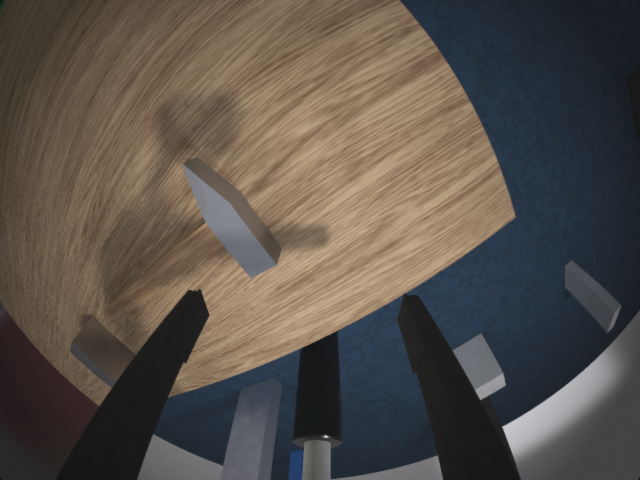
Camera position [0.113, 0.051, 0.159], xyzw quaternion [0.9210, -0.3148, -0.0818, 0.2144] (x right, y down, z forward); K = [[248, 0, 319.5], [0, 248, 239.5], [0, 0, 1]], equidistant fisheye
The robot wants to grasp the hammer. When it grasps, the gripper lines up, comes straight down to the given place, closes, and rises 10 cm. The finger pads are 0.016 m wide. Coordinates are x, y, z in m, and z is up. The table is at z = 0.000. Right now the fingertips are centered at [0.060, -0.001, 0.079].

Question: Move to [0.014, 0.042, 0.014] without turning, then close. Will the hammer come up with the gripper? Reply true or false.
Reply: true
